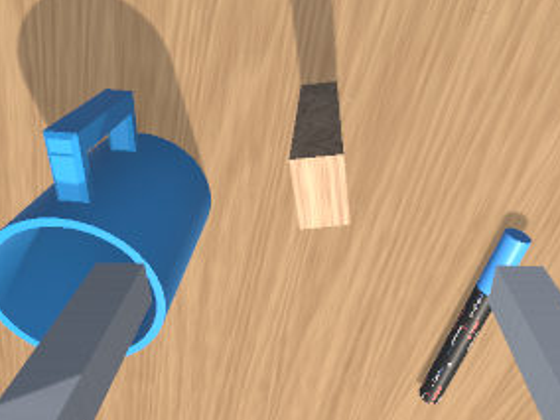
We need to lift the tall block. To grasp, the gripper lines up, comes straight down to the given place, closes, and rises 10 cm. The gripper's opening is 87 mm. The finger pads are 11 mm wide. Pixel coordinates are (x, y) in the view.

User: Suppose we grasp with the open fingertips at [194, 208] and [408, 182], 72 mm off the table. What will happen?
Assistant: It's held firmly, and lifts cleanly.
